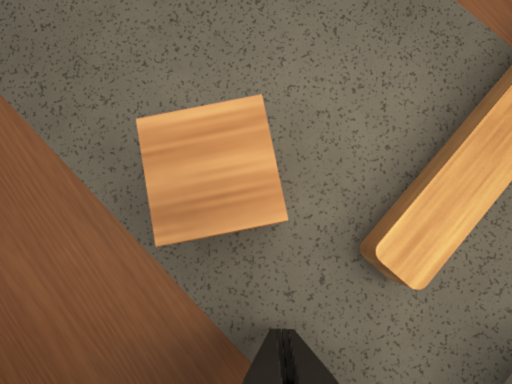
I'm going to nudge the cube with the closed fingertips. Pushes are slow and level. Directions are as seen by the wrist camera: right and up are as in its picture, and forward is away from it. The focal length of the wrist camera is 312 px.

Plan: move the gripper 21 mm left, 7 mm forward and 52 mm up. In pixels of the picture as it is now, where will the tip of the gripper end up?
[235, 217]

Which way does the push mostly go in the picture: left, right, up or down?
up

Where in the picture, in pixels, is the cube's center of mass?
[219, 179]

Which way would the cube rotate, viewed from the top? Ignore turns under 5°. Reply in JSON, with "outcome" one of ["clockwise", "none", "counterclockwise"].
{"outcome": "none"}
